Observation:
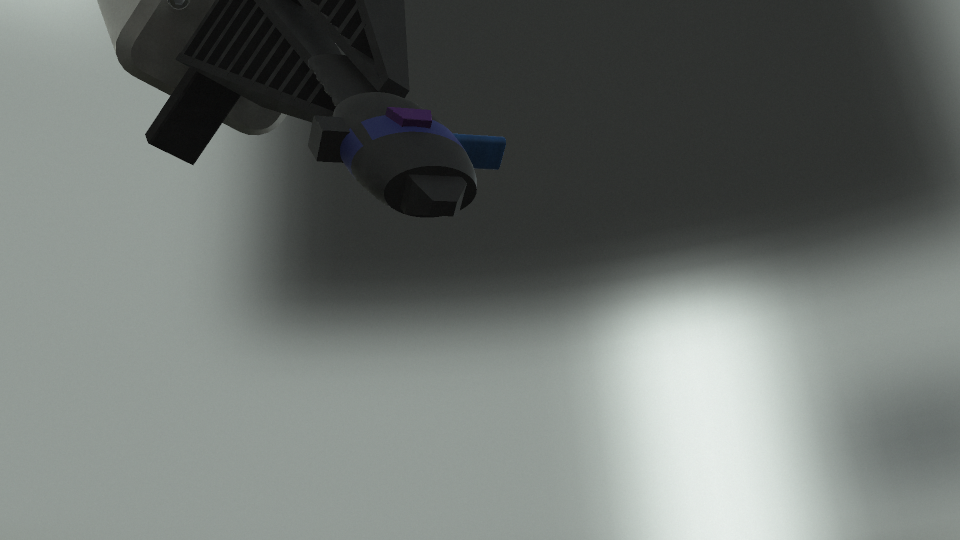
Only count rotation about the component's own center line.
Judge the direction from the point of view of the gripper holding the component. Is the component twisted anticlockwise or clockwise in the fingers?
Clockwise
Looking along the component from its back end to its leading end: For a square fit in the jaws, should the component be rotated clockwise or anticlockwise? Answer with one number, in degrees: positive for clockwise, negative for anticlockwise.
-25
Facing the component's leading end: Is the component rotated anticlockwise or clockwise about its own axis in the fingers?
Anticlockwise
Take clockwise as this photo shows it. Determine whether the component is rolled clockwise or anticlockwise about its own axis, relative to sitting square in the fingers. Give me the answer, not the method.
Anticlockwise
